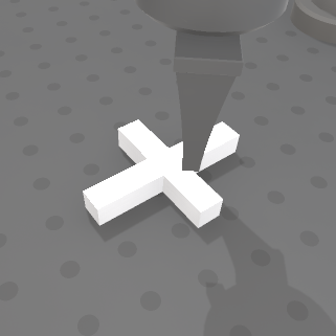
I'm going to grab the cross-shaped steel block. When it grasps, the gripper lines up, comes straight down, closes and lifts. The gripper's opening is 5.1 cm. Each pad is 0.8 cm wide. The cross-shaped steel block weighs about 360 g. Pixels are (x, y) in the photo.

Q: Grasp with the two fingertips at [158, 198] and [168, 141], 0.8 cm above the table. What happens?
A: It's held firmly, and lifts cleanly.
